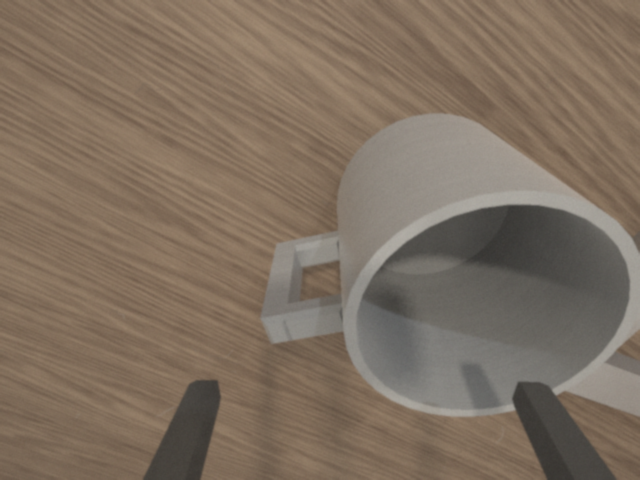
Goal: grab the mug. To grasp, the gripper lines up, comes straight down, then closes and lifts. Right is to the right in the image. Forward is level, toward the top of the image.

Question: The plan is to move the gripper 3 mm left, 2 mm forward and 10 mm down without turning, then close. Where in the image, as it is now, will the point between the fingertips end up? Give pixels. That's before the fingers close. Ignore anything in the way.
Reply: [351, 354]

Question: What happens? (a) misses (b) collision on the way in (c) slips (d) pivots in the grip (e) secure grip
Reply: a
